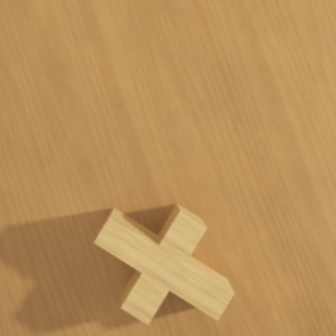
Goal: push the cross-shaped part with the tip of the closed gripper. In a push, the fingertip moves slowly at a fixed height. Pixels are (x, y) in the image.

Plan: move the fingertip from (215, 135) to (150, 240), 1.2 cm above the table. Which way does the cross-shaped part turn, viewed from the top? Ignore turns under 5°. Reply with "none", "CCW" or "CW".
CCW
